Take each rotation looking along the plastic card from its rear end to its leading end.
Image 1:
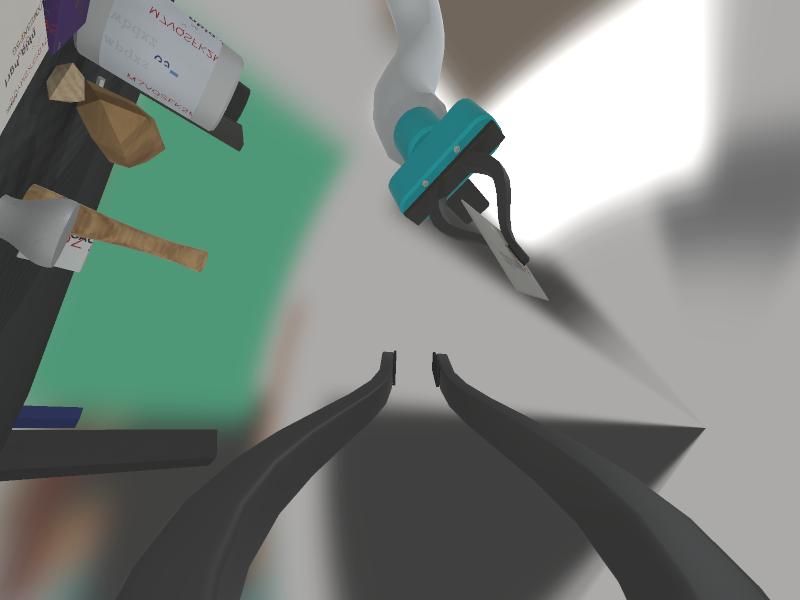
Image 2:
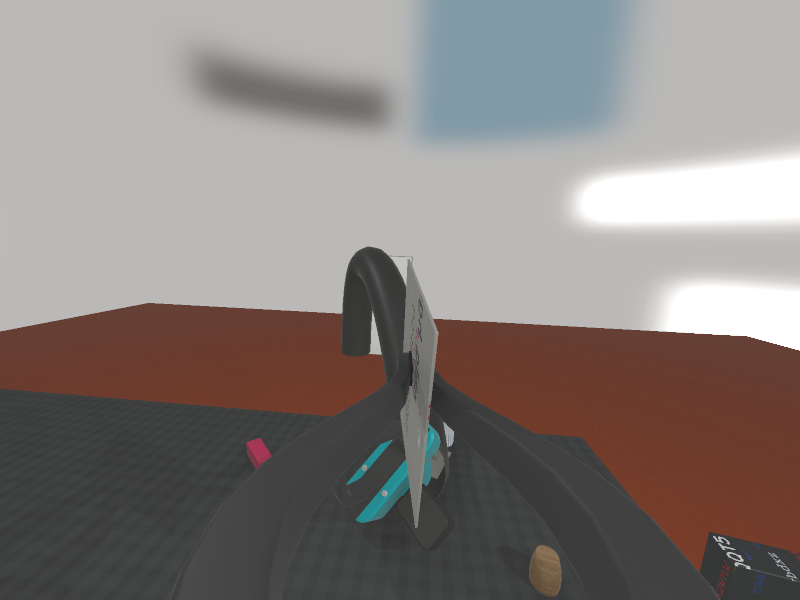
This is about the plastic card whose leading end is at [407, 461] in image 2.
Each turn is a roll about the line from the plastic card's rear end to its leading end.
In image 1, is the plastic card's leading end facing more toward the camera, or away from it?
Toward
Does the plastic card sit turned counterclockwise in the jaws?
Yes
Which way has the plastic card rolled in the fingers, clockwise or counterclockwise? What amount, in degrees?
Counterclockwise, 7 deg
